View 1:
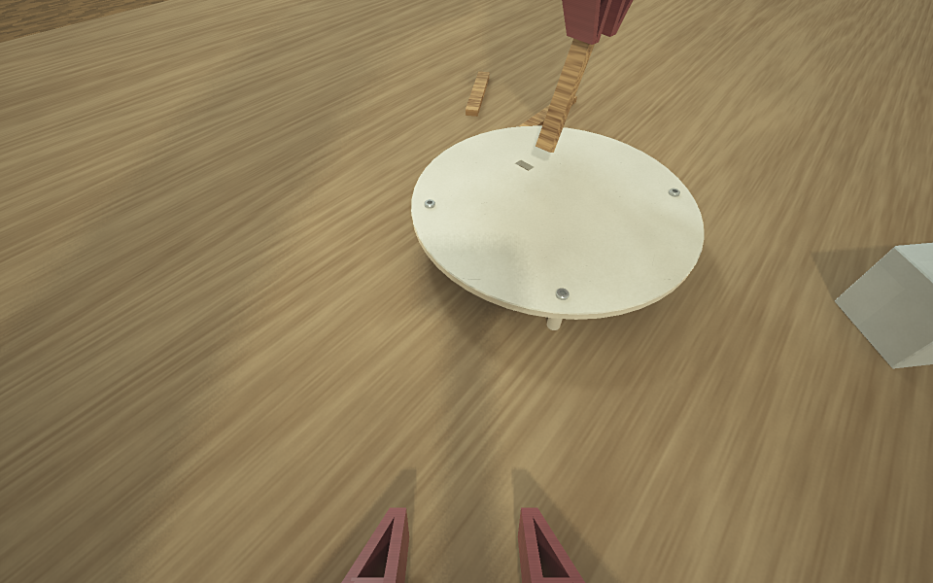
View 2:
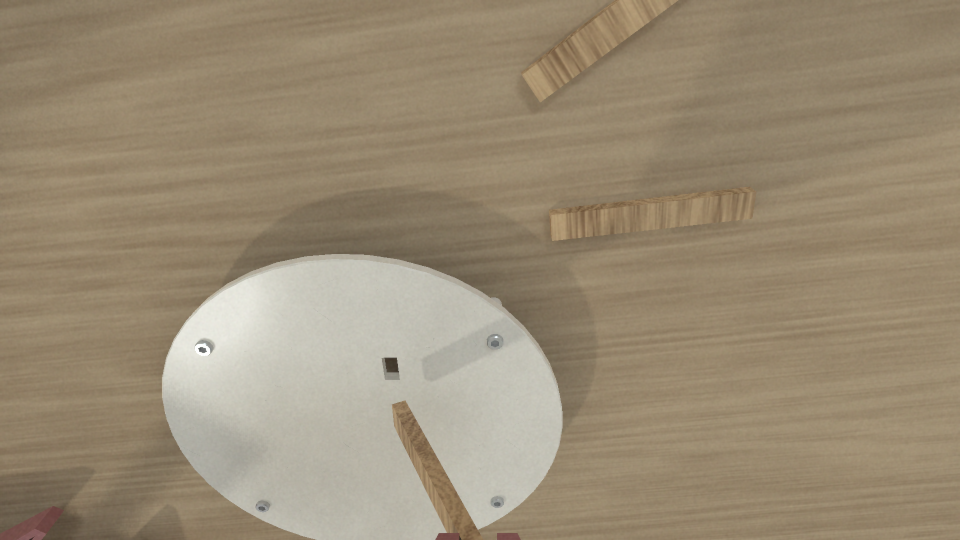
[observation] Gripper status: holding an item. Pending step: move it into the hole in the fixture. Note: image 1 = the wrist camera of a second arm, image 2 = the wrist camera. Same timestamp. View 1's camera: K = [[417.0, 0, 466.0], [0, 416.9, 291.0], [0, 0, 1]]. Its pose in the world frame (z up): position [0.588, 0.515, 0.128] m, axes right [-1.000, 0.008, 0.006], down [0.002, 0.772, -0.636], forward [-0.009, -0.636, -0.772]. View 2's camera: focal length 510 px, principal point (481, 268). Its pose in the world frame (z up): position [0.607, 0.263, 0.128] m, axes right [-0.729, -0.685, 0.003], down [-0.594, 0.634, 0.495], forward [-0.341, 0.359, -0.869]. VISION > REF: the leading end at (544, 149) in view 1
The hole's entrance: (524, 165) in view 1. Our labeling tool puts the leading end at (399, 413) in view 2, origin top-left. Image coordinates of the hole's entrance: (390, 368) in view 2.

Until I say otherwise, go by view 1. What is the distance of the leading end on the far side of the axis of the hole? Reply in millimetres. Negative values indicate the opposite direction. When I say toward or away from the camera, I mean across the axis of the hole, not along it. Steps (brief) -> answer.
View 1: leading end at (544, 149), hole at (524, 165)
View 2: leading end at (399, 413), hole at (390, 368)
Let g be the gap along the axis, d the offset away from view 1's camera, and s the offset to the right in view 1
s ≈ 7.7 mm
In view 1 it looks 7.3 mm out along the axis: 0.84 g + 0.55 d - 0.01 s = 7.3
In view 2 it looks 11.1 mm out along the axis: 0.67 g - 0.58 d + 0.47 s = 11.1
Solving: g = 9.8 mm, d = -1.6 mm
So: -1.6

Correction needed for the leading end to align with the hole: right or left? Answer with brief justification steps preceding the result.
Leading end at (544, 149), hole at (524, 165)
Gap along the axis ≈ 9.9 mm
Pushed straight in, it lands at (541, 169)
Its miss has a component of 17.0 px right
Scale that way ≈ 2.21 px/mm
Offset = 17.0 / 2.21 = 7.7 mm
So: Left

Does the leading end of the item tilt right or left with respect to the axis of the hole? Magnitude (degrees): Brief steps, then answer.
Leading end at (544, 149)
30 mm back along its center line: (571, 75)
If it were straight, that would be at (556, 78)
The difference has a component of 15.9 px right
At about 2.59 px/mm, that's 15.9 / 2.59 = 6.1 mm
Its back end leans asin(6.1 / 30) = 12° that way, so its leading end points left
So: 12° left

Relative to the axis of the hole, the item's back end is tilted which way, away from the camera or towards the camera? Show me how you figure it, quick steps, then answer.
If it were straight, the item would be seen about 59° from end-on
It's seen about 84° from end-on
Its back end leans 84 - 59 = 25° away from the camera, so its leading end points towards the camera
So: Away
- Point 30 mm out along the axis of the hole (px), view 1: (532, 100)
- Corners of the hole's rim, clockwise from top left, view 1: (514, 163), (520, 159), (534, 167), (528, 170)
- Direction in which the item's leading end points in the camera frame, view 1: [-0.28, 0.84, 0.46]
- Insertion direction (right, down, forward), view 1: [-0.01, 0.64, 0.77]
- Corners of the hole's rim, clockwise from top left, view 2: (381, 357), (396, 357), (399, 379), (385, 380)
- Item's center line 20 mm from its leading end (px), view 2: (426, 464)
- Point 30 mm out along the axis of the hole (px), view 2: (371, 455)
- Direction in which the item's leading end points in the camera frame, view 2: [-0.45, -0.38, 0.81]
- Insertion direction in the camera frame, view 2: [0.00, -0.49, 0.87]
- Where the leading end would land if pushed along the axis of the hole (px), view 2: (404, 388)

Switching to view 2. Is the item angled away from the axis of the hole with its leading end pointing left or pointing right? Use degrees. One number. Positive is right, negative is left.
-25
